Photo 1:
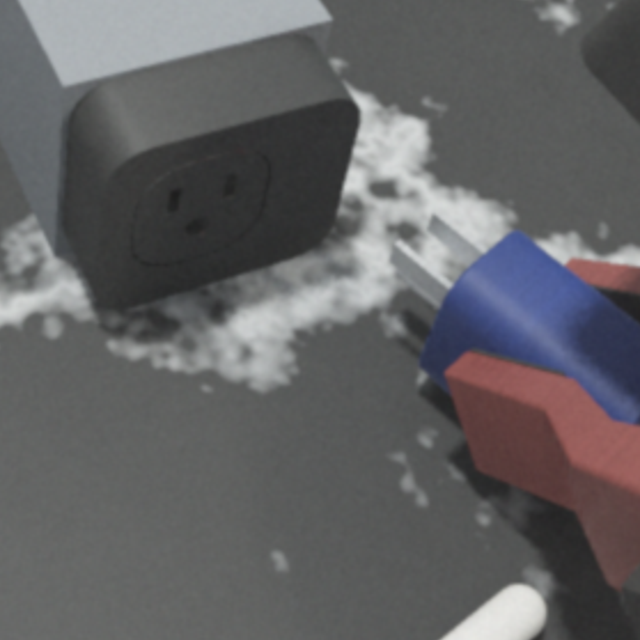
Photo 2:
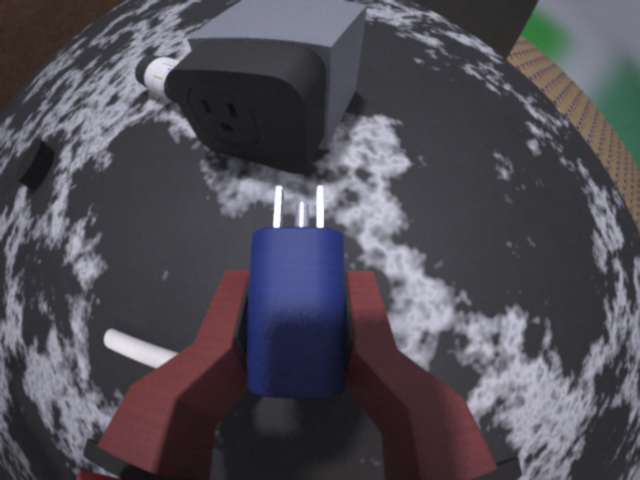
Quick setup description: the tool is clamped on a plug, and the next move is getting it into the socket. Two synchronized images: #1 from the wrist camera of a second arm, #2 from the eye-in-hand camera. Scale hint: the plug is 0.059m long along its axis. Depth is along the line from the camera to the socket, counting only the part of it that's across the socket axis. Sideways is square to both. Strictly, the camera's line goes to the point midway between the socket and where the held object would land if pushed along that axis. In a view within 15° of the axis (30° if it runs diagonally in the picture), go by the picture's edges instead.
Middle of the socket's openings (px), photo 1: (200, 209)
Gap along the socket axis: 18.7 mm
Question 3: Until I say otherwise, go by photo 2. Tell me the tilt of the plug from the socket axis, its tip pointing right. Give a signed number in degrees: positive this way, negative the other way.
-18.8
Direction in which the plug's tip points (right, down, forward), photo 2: [0.00, -0.96, 0.28]
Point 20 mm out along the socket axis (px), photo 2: (195, 157)
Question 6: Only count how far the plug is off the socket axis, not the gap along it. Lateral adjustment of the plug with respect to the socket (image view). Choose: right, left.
Left
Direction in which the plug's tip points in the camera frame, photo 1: [-0.69, -0.57, 0.45]
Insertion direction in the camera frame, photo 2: [0.35, -0.89, 0.29]
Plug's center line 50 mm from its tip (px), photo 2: (298, 352)
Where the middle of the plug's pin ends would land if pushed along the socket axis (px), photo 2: (320, 155)
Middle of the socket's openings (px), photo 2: (222, 118)
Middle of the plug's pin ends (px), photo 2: (301, 196)
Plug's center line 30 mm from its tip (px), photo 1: (518, 341)
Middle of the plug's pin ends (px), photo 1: (407, 248)
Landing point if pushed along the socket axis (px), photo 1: (365, 184)
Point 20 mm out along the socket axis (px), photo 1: (241, 283)
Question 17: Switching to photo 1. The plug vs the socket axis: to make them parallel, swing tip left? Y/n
No
